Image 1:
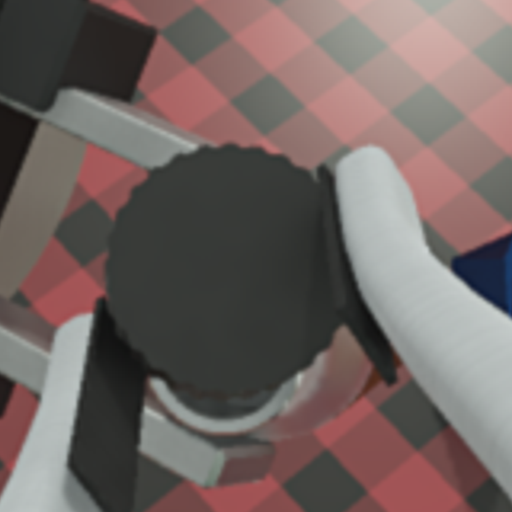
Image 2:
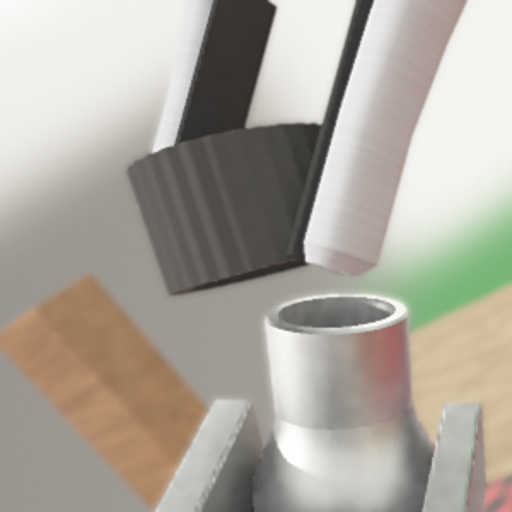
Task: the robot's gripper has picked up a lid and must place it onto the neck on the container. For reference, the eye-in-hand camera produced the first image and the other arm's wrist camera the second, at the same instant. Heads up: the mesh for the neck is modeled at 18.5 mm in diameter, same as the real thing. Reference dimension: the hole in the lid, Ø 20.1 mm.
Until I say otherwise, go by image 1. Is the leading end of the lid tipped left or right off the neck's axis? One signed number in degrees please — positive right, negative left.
-16.7
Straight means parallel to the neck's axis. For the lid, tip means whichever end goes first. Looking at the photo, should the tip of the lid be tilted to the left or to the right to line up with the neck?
To the right.
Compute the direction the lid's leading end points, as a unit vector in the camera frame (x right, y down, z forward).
[-0.08, 0.17, 0.98]
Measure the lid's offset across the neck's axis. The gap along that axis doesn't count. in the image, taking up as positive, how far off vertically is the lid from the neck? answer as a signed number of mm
+8 mm
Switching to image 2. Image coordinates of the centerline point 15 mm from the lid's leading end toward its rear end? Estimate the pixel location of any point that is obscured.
(232, 154)
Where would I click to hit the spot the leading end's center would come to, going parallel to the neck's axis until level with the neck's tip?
(274, 314)
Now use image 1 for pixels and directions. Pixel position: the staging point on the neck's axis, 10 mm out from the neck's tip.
(199, 361)
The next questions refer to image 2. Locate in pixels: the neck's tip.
(337, 311)
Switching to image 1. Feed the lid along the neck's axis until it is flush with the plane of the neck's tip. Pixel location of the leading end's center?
(233, 282)
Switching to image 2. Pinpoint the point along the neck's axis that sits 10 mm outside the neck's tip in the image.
(331, 236)
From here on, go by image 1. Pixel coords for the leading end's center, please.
(221, 285)
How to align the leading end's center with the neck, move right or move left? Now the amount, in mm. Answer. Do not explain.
left, 1 mm
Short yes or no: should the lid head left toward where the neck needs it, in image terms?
Yes
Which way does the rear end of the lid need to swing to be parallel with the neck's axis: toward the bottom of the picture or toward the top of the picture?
down
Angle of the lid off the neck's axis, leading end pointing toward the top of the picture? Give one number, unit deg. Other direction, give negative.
-9.9
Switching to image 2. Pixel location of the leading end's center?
(270, 271)
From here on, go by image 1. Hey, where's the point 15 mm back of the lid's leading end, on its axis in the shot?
(230, 267)
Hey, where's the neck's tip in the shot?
(222, 352)
